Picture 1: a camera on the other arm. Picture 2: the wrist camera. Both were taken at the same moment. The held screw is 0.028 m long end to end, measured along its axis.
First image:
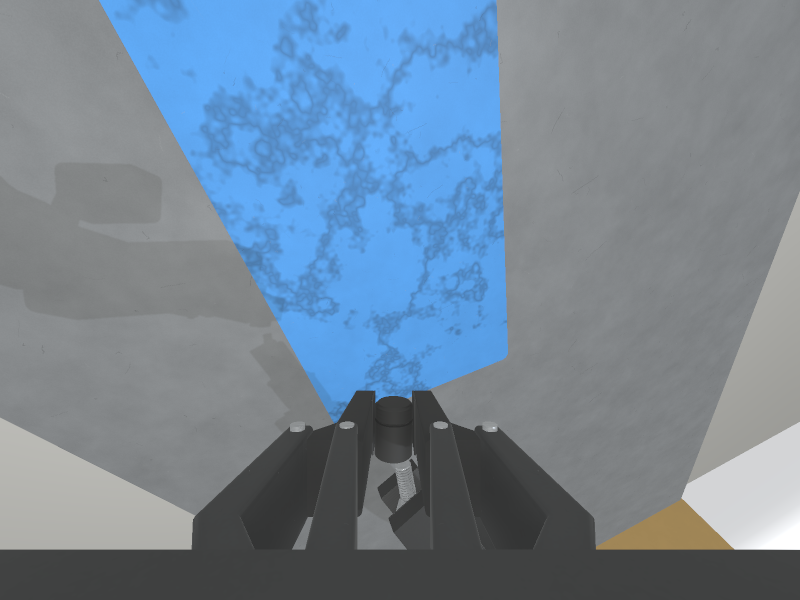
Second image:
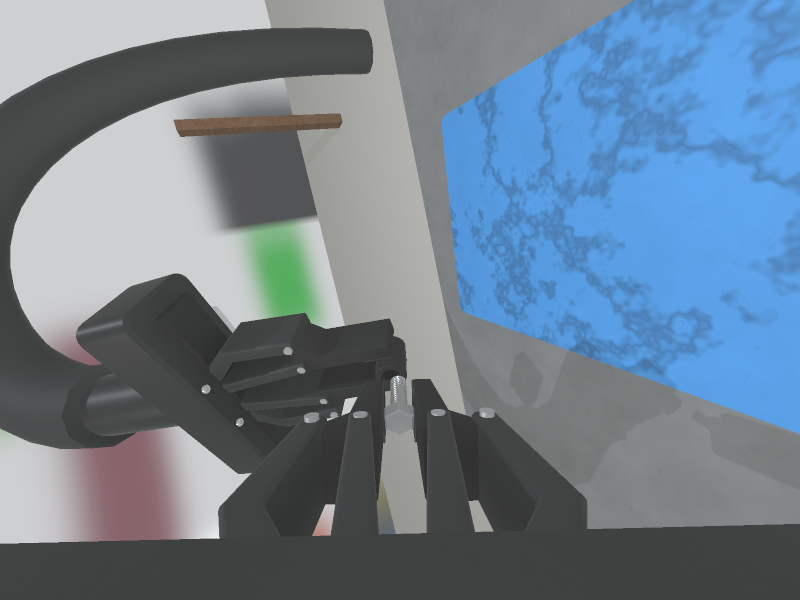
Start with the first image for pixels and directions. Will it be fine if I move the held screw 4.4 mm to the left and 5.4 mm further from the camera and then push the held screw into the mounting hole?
Not yet. That move goes the wrong way. Tilt the held screw's tail end 11.2° to the left and 4.1° nearer to the camera, pivoting on its tip. Move the held screw 4.4 mm to the left and 5.4 mm nearer to the camera. Then push it straight in.
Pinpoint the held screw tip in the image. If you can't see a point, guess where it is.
[402, 464]
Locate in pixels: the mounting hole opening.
[393, 453]
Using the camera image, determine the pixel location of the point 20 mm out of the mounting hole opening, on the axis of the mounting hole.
[392, 495]
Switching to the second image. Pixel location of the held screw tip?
[398, 381]
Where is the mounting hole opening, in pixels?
[391, 376]
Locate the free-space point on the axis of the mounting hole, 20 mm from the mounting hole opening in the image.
[391, 409]
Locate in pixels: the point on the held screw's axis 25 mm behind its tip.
[399, 418]
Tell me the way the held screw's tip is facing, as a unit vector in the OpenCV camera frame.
[-0.01, -0.42, 0.91]
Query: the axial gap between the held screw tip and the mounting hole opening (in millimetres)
8.1 mm
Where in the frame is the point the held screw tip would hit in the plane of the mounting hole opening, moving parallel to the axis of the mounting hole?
[397, 369]
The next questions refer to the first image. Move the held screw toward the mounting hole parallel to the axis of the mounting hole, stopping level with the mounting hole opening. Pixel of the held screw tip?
[402, 447]
